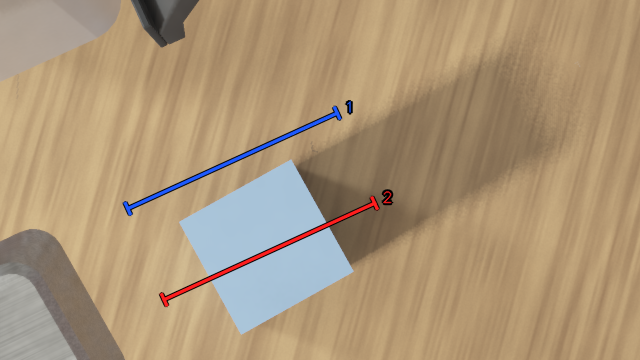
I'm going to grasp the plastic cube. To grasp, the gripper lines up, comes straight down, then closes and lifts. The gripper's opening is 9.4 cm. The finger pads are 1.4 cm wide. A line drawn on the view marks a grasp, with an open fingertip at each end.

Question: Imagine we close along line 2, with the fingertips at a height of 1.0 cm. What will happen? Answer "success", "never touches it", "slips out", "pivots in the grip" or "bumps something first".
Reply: success
